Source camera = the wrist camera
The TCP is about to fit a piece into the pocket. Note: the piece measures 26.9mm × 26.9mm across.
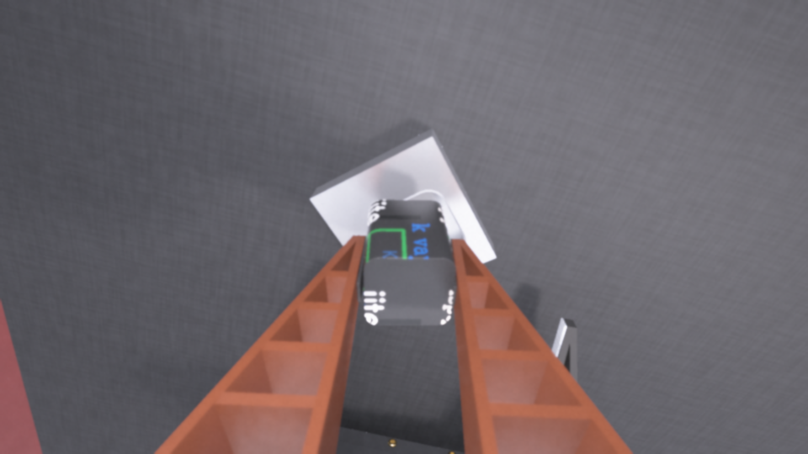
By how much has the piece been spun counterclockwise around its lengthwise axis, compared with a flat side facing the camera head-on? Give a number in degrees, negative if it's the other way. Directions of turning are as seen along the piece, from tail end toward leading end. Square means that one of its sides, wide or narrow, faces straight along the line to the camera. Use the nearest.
-4.1

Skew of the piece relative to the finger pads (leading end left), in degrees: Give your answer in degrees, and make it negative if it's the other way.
3.2

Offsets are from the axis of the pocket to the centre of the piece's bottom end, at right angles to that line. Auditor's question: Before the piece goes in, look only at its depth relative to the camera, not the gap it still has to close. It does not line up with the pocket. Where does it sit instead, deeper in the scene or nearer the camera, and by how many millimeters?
Nearer the camera, 8.1 mm

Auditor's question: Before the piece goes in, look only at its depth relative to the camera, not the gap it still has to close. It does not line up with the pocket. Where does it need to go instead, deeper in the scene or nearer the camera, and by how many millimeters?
Deeper in the scene, 8.1 mm

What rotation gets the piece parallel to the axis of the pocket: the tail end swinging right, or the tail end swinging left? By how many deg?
Left, 5.6 degrees

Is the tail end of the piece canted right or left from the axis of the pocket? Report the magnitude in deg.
Right, 5.6 degrees

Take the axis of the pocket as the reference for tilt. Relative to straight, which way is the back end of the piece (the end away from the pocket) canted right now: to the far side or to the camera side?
Far side

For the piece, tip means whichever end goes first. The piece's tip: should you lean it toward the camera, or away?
away

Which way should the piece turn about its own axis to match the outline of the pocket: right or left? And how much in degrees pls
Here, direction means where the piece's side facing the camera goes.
Left, 30.6 degrees
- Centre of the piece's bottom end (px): (405, 231)
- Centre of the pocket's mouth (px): (419, 233)
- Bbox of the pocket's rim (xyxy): [368, 187, 469, 273]
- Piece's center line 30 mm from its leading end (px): (408, 285)
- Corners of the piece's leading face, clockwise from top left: (368, 199), (444, 200), (439, 260), (369, 260)
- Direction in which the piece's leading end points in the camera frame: [-0.03, -0.54, 0.84]
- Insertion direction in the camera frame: [0.07, -0.48, 0.87]
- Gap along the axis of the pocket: 0.0138 m
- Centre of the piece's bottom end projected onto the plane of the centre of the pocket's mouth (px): (407, 214)
